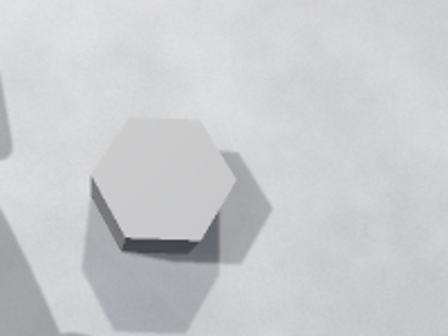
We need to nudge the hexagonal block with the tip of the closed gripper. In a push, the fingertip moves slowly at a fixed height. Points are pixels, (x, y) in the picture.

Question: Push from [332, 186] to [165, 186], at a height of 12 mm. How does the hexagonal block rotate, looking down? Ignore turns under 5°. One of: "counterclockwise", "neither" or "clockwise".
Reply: neither

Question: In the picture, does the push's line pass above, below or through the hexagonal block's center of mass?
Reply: Through it

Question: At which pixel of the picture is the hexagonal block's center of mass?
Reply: [159, 188]

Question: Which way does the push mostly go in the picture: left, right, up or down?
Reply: left
